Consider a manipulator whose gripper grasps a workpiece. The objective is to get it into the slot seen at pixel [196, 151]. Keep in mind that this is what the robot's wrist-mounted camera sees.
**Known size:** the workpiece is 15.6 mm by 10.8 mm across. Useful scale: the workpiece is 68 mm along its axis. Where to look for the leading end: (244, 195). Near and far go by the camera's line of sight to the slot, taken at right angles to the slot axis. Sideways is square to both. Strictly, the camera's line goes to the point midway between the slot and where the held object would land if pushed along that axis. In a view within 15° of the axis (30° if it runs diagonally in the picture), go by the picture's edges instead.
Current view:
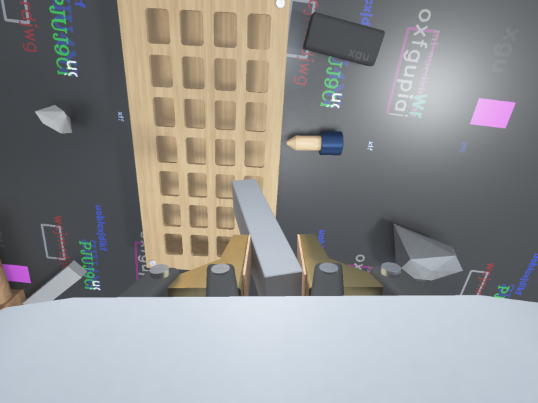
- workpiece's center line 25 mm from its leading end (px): (254, 221)
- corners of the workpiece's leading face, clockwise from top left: (231, 180), (255, 178), (256, 209), (233, 212)
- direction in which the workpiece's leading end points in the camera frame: [-0.22, -0.43, 0.88]
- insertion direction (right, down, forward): [0.02, -0.40, 0.92]
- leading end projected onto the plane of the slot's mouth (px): (253, 150)
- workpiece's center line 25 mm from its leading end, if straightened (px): (239, 220)

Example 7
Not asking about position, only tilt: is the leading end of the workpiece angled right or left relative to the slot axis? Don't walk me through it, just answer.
left

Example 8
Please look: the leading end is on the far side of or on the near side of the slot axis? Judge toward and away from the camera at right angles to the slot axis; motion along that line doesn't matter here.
near side
